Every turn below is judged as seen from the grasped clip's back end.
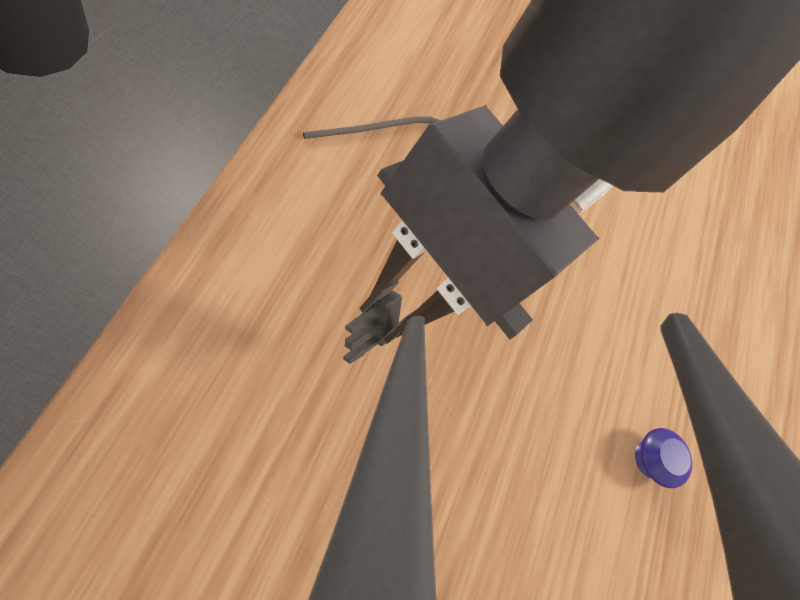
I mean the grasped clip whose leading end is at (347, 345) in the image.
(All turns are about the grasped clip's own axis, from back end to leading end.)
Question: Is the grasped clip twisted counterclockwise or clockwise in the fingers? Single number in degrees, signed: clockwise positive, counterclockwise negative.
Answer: 29
